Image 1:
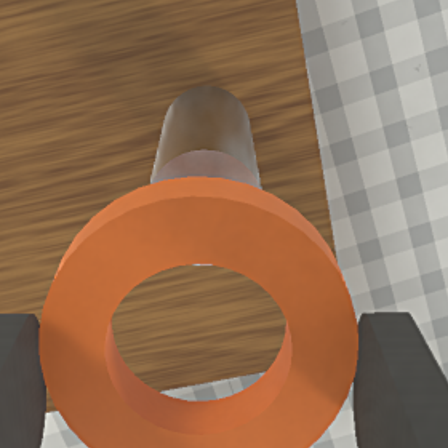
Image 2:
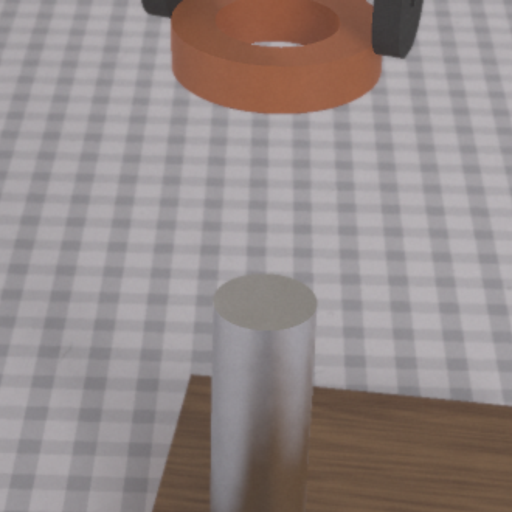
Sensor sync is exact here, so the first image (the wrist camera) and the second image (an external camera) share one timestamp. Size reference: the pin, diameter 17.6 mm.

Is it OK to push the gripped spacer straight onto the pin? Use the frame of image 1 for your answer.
Yes. It's lined up and straight, so guide it straight on.
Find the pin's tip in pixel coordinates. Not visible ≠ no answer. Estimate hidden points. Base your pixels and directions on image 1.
(204, 209)
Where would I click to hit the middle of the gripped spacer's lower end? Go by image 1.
(198, 323)
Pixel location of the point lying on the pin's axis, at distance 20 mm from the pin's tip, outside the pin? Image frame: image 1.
(203, 252)
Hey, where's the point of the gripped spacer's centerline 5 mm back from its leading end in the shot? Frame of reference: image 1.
(198, 342)
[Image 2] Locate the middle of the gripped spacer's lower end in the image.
(276, 67)
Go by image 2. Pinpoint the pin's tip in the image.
(265, 301)
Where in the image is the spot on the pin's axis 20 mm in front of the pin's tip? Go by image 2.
(268, 197)
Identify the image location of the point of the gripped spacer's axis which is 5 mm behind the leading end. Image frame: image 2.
(277, 37)
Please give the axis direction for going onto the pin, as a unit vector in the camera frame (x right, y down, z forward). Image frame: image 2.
[-0.03, 0.81, 0.58]
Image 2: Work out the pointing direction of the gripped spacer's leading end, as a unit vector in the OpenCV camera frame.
[-0.02, 0.81, 0.58]
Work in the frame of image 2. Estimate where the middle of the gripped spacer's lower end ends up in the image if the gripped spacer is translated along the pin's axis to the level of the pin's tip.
(267, 300)
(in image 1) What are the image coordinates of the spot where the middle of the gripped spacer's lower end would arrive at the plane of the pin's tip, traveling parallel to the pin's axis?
(202, 212)
